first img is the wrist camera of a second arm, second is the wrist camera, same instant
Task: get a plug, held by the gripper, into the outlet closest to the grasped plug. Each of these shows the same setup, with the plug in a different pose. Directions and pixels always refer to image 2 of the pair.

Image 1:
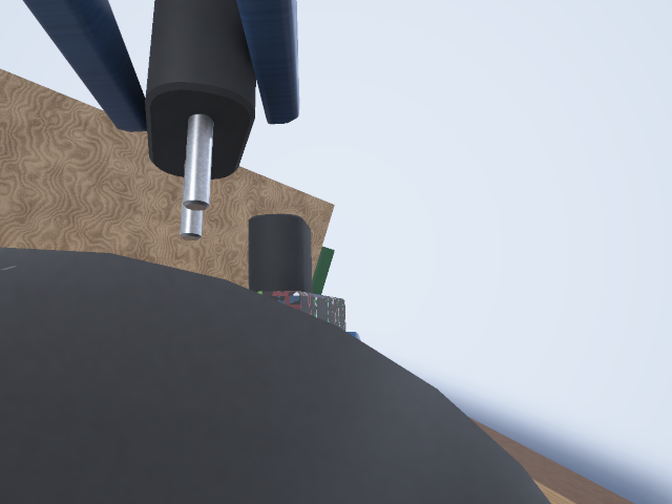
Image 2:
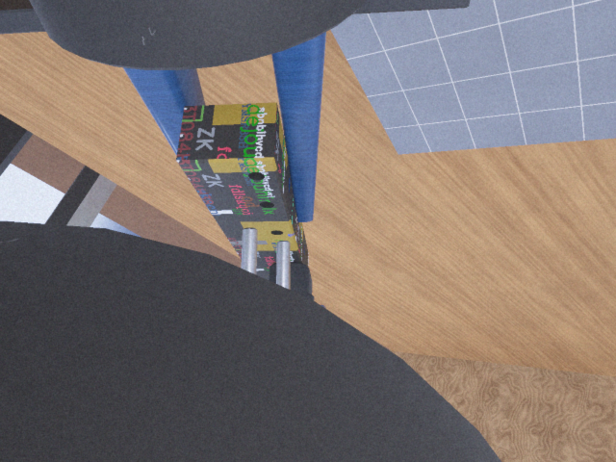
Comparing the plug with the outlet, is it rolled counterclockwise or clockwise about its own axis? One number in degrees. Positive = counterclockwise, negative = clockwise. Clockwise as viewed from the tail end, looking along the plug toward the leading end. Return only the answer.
23
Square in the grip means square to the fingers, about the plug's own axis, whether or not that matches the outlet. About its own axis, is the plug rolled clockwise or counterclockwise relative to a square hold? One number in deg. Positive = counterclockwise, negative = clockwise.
23
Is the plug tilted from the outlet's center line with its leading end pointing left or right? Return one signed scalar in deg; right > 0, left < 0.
-2
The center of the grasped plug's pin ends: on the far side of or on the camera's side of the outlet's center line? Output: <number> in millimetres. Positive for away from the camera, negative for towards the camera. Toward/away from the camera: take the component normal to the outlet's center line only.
2.6
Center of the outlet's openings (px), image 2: (262, 191)
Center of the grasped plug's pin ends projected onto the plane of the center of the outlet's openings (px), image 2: (270, 195)
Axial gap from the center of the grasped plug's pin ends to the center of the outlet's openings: 13.6 mm

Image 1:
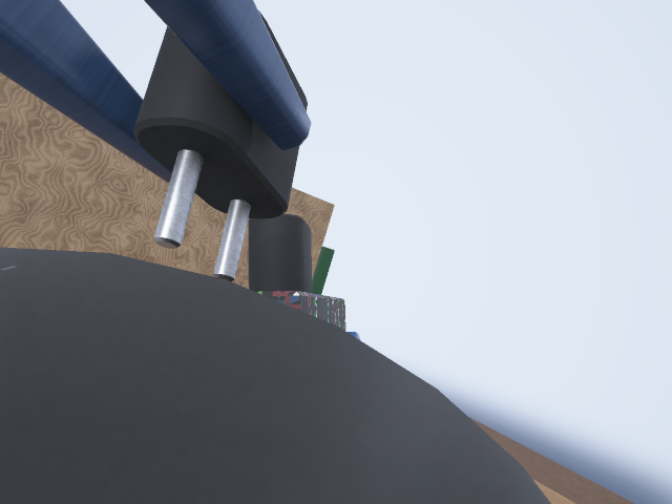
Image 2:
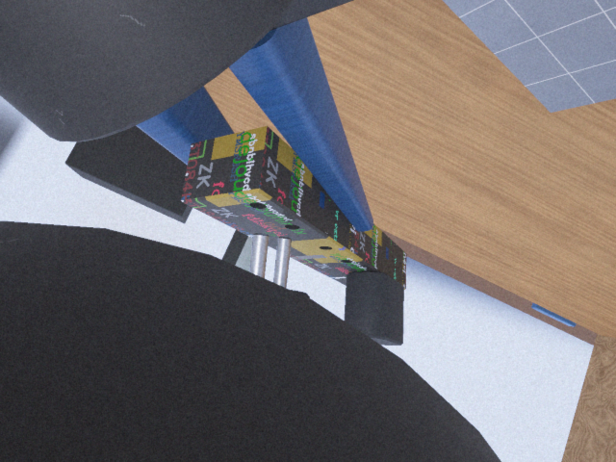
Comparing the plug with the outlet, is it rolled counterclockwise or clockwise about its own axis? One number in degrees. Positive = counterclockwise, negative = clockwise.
-13
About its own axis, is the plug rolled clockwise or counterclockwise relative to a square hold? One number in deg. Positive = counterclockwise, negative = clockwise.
13
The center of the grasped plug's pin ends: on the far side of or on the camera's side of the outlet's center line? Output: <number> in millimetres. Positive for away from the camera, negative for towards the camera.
0.0
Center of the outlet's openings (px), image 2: (276, 217)
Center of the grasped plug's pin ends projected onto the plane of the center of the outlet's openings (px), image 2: (276, 217)
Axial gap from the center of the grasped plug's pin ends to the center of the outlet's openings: 5.8 mm
